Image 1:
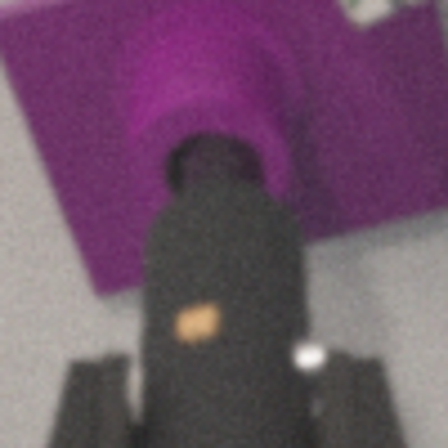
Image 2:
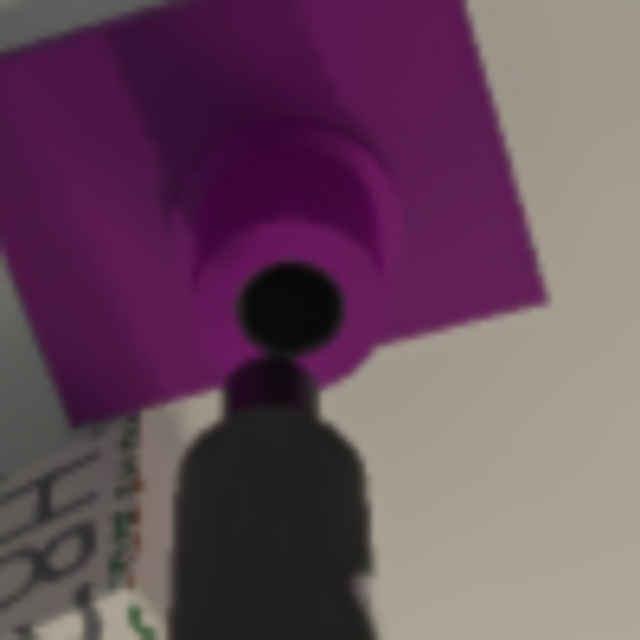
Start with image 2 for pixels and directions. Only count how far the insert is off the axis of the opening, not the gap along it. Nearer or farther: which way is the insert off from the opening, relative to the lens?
Farther

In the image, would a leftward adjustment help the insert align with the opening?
No

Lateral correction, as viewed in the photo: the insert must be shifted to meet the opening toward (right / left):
Right

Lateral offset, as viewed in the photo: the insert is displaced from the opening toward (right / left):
Left
